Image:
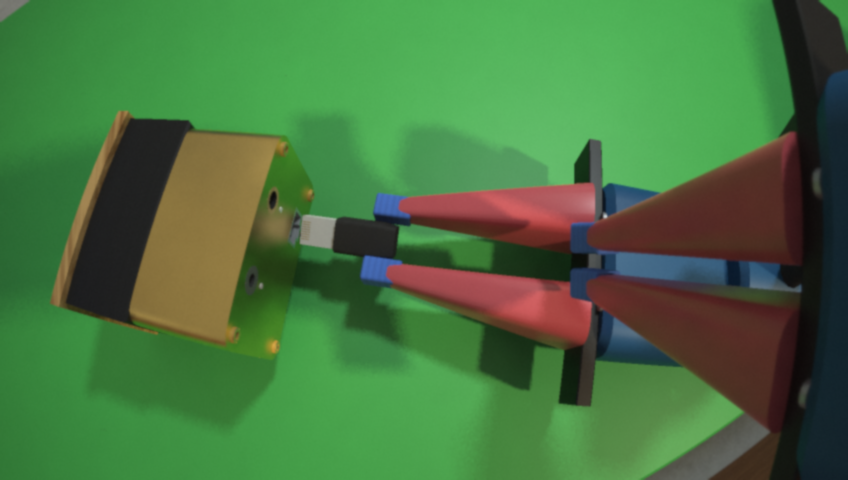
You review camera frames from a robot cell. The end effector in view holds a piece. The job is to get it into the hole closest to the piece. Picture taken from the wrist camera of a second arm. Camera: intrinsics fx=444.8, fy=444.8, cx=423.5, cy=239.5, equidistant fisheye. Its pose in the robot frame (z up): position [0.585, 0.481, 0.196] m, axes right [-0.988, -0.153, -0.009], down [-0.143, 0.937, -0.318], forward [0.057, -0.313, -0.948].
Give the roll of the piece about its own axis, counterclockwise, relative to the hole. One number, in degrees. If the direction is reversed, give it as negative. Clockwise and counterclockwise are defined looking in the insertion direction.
25
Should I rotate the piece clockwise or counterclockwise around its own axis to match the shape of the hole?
Clockwise
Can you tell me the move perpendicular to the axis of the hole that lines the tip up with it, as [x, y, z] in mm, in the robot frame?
[0.0, 1.0, 2.6]
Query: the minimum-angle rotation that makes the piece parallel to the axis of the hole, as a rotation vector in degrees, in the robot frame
[0, 0, 0]
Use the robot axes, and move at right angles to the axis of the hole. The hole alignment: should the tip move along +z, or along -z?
+z
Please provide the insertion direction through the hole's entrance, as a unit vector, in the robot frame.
[1.00, 0.00, 0.00]
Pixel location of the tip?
(303, 229)
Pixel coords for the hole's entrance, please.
(295, 228)
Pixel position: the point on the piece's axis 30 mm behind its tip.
(373, 239)
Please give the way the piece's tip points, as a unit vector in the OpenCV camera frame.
[-0.99, -0.14, 0.06]
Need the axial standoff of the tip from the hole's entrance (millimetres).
3 mm
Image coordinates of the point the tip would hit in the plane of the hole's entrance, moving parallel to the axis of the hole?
(297, 228)
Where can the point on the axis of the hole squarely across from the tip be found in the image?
(301, 229)
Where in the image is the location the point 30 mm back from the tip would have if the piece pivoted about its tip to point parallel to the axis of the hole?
(373, 239)
